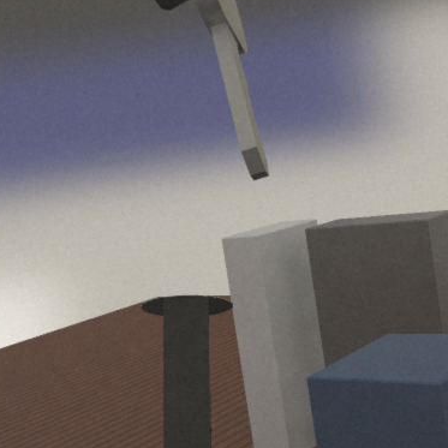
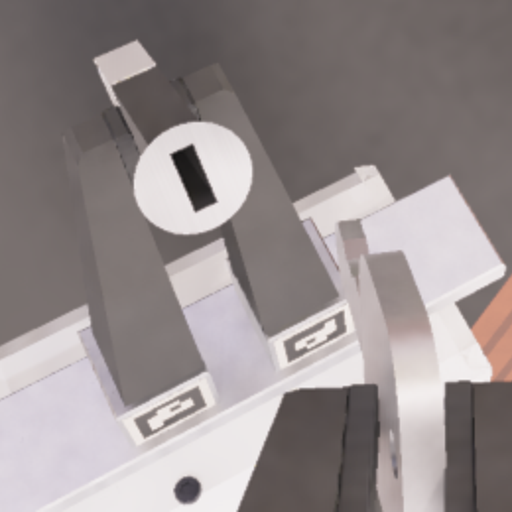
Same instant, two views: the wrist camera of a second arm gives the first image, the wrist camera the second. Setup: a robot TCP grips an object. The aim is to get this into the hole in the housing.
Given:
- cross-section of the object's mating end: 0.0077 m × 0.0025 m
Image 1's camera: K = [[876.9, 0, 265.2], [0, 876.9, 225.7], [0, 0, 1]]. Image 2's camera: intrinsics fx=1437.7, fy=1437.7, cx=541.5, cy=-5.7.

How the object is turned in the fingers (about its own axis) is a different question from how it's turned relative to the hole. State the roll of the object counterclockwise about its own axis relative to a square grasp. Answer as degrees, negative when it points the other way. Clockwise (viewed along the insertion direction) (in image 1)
1
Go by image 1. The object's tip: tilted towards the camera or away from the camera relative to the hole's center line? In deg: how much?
2° towards
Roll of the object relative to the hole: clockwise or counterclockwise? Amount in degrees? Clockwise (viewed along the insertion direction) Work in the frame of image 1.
17° clockwise
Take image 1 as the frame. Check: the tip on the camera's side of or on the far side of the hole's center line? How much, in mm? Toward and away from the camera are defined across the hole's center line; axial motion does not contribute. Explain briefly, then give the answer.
Image 1: tip at (259, 175), hole at (187, 306)
Image 2: tip at (346, 231), hole at (193, 178)
Let g be the gap along the axis, d the offset away from image 1's camera, and s the offset to the right in image 1
s ≈ 11.3 mm
In image 1 it looks 19.5 mm out along the axis: 0.97 g - 0.24 d + 0.01 s = 19.5
In image 2 it looks 14.0 mm out along the axis: 0.4 g - 0.9 d + 0.16 s = 14.0
Solving: g = 18.7 mm, d = -5.2 mm
Answer: 5.2 mm to the camera's side
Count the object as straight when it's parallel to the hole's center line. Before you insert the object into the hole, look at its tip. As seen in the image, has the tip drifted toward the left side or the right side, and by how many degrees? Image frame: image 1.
The right side, 11 degrees
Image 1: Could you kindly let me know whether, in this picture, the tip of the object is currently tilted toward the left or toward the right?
The tip is tilted toward the right.
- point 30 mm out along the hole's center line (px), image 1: (185, 123)
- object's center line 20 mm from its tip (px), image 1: (231, 62)
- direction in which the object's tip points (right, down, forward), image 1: [0.23, 0.91, -0.34]
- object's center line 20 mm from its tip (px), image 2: (372, 316)
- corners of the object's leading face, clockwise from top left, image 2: (334, 222), (357, 219), (358, 239), (335, 242)
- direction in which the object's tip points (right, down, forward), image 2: [-0.25, -0.26, 0.93]
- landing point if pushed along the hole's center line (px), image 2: (297, 175)
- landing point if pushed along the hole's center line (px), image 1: (264, 295)
